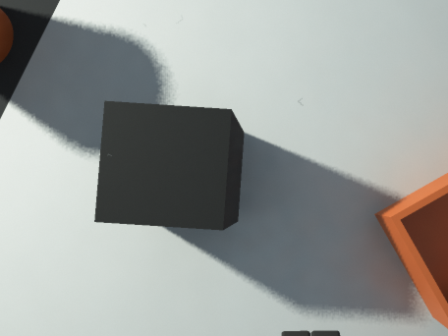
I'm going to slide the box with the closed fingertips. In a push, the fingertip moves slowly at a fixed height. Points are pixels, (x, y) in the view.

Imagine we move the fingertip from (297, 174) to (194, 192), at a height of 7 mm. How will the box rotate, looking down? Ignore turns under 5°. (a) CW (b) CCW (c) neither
a
